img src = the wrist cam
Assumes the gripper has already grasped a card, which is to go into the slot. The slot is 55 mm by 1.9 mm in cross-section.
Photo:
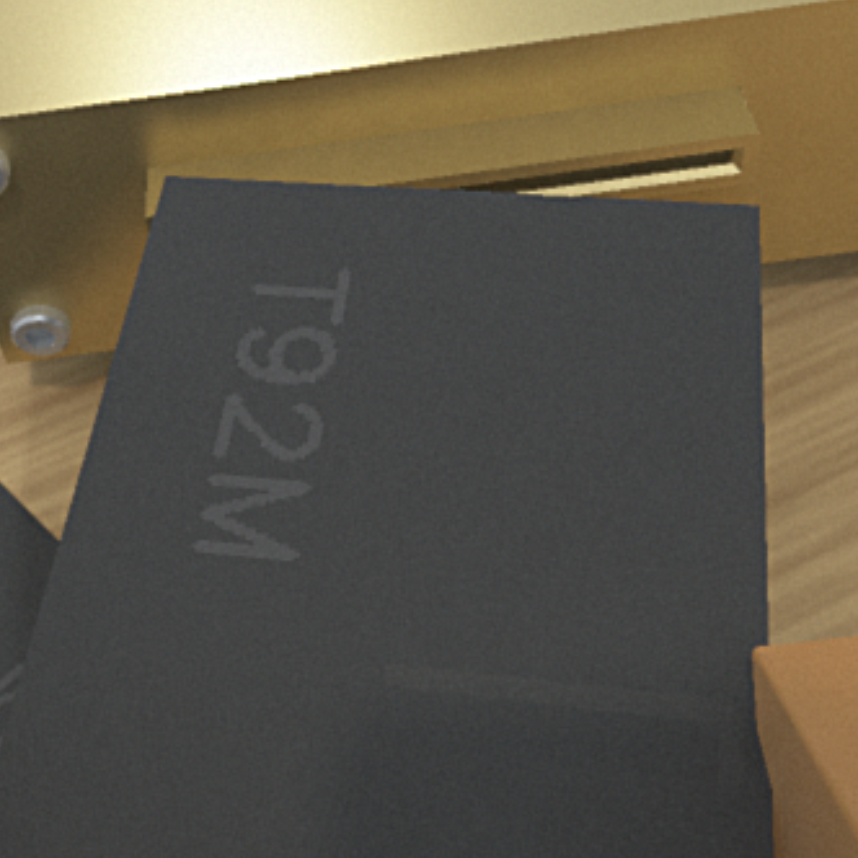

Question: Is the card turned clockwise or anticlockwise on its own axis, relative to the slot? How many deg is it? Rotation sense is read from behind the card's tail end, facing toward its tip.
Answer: 1° clockwise
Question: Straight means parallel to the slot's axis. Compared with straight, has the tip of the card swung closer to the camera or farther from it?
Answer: closer
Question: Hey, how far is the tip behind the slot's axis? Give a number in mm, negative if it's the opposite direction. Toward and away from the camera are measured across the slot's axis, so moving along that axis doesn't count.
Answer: -6.9
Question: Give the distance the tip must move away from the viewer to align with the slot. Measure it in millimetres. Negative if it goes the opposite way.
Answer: 6.9
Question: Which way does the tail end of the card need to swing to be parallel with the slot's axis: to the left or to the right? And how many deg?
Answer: 14° right
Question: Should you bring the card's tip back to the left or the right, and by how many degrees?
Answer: The left, 14°
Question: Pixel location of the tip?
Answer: (452, 191)
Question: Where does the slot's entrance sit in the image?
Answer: (452, 199)
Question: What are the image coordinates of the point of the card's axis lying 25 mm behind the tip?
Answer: (419, 431)
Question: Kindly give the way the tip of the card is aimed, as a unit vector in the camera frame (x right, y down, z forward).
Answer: [0.15, -0.79, 0.59]
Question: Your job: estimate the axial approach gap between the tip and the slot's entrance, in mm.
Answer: 6.3
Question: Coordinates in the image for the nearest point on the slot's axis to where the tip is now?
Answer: (460, 244)
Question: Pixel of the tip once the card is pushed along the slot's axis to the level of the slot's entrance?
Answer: (444, 146)
